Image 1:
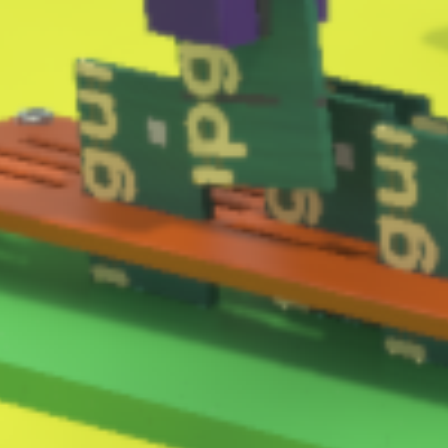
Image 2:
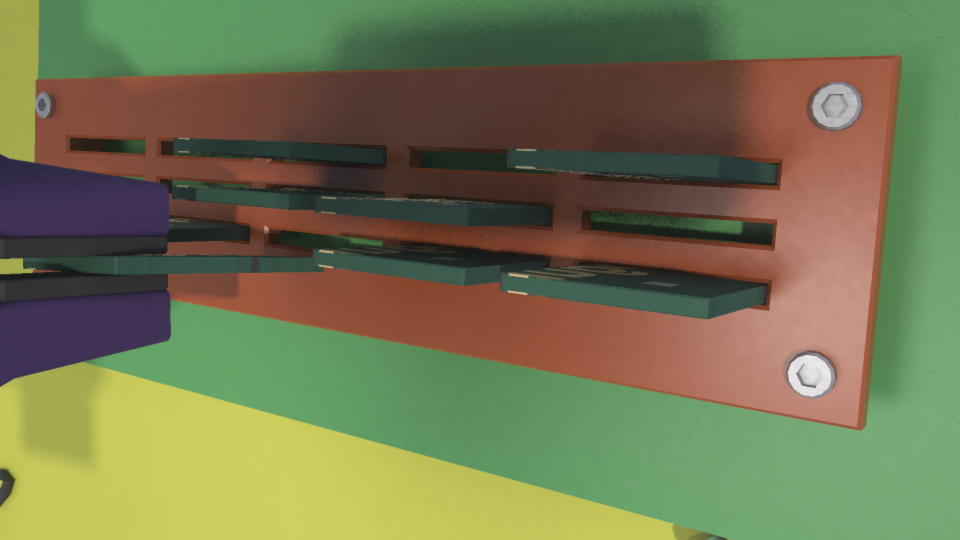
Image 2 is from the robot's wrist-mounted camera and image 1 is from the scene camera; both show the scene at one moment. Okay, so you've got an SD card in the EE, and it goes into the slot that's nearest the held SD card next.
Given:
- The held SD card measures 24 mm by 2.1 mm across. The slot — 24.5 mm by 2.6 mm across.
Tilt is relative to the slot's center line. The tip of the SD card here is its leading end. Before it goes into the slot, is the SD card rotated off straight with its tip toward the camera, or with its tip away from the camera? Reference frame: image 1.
It's rotated with its tip toward the camera.

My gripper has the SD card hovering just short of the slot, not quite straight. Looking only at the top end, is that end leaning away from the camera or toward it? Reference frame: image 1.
Away from the camera.

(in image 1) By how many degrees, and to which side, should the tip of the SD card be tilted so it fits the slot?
3° to the left

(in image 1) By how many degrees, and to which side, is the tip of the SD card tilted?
3° to the right

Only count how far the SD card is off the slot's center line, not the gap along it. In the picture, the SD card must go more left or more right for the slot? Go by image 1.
More right

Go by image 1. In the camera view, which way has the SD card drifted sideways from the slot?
To the left

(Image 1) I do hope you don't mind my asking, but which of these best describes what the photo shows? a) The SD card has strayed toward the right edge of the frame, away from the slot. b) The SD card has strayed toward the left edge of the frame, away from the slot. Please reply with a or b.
b
